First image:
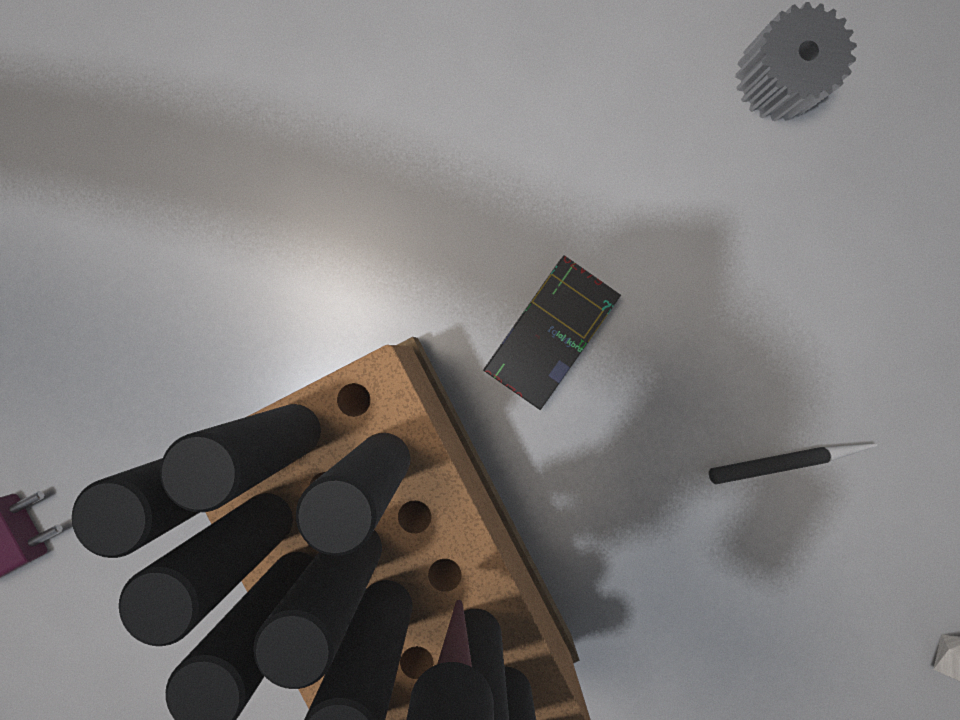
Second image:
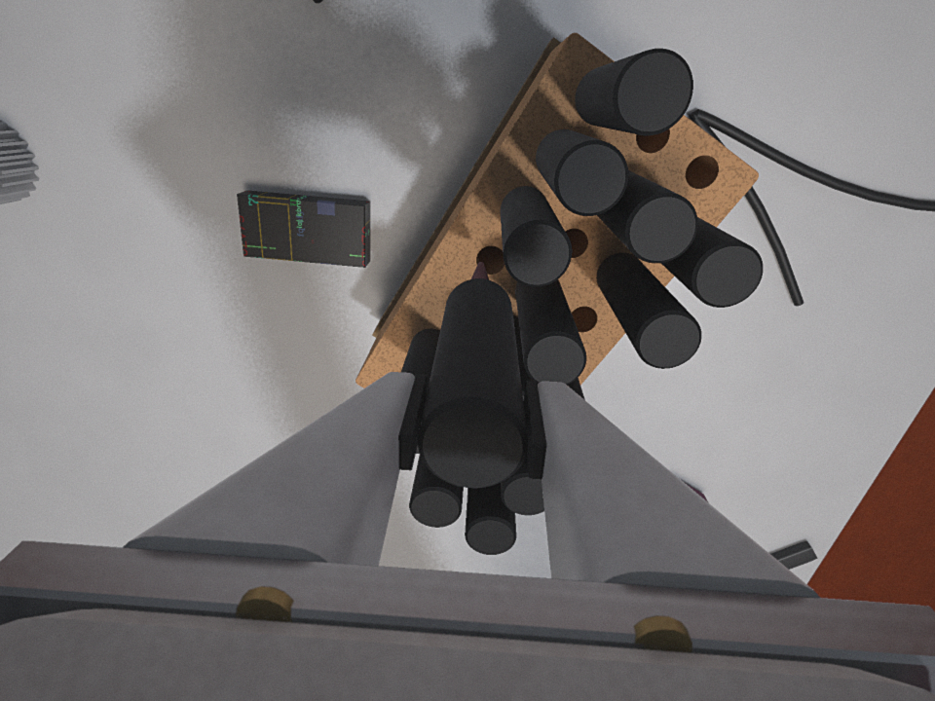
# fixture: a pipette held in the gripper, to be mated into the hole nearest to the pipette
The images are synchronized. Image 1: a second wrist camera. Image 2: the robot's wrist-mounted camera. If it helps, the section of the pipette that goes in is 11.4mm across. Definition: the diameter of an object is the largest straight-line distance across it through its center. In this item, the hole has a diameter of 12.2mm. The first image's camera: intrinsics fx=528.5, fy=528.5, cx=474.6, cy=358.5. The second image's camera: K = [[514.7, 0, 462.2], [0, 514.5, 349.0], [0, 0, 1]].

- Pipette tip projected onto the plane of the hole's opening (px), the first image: (461, 572)
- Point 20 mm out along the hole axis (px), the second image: (490, 274)
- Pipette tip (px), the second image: (480, 264)
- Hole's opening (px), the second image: (490, 260)
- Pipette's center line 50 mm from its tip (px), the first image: (451, 711)
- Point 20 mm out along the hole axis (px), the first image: (441, 601)
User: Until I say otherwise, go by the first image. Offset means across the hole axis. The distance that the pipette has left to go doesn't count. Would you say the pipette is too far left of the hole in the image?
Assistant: No
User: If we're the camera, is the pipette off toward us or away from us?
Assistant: toward us
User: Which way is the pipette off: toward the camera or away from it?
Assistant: Toward the camera, 1.5 mm.
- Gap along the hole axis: 0.0230 m
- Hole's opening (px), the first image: (444, 575)
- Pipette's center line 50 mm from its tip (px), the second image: (478, 314)
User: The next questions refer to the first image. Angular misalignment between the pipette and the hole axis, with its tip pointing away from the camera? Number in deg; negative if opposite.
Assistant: 0
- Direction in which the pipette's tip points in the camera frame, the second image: [0.04, -0.43, 0.90]
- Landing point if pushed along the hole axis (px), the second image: (482, 248)
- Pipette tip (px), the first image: (459, 603)
